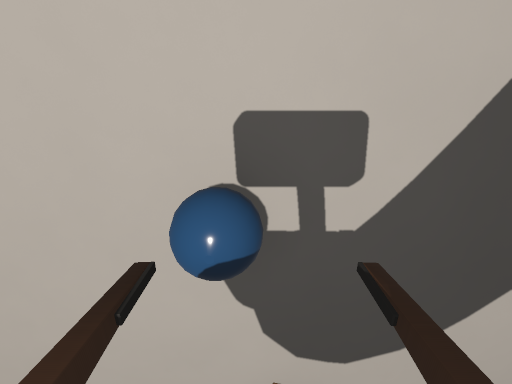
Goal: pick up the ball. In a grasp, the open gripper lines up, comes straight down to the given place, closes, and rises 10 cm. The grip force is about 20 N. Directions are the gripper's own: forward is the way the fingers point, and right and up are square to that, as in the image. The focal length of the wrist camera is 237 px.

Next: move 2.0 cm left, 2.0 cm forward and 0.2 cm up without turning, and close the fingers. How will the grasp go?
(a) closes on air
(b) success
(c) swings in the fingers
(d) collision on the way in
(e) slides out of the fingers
b

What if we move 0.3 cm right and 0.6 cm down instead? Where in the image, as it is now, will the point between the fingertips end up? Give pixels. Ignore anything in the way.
(262, 277)

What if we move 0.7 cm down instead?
(256, 277)

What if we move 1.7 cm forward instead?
(256, 244)

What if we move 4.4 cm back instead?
(256, 366)

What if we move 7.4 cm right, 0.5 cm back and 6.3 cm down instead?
(399, 376)

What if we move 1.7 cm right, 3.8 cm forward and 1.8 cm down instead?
(283, 252)

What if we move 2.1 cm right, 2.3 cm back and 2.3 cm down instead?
(309, 351)
